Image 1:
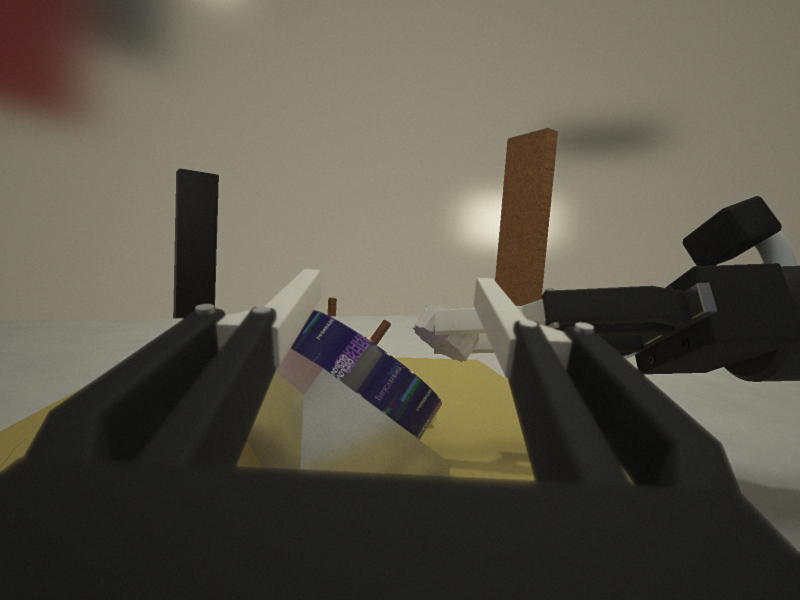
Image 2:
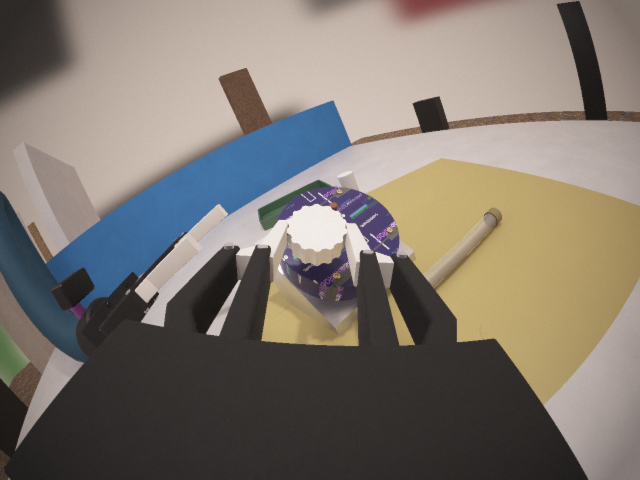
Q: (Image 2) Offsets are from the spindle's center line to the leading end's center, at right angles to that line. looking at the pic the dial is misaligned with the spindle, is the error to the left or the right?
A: to the left
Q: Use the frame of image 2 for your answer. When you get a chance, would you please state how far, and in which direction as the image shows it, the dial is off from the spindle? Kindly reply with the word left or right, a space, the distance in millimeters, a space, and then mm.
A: left 9 mm
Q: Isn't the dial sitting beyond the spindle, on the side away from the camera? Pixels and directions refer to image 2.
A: No
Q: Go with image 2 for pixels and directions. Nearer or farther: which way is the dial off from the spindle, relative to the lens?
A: Nearer
